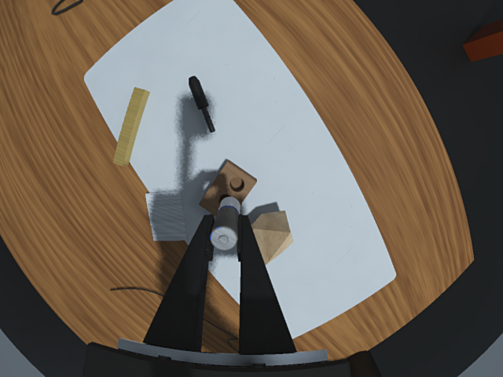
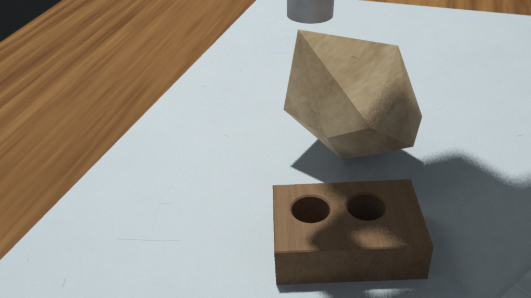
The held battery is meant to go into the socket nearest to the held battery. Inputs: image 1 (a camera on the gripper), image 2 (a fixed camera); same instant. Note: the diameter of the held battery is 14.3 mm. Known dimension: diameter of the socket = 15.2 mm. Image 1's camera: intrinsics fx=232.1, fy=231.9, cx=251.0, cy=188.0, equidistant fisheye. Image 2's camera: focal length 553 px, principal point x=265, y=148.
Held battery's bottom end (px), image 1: x=230, y=206
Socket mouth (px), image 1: x=237, y=184
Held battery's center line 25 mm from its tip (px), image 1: x=227, y=219
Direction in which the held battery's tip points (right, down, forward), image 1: [-0.02, -0.27, 0.96]
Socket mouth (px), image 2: x=310, y=208
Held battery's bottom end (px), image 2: x=309, y=16
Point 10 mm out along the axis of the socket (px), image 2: x=310, y=189
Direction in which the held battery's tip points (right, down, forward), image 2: [0.01, 0.83, 0.55]
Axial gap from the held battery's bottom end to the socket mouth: 80.7 mm
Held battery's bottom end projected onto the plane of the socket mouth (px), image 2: x=310, y=208
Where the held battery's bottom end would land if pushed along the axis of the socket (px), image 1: x=237, y=184
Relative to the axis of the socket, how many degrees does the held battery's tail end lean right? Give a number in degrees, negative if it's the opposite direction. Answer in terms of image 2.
+2
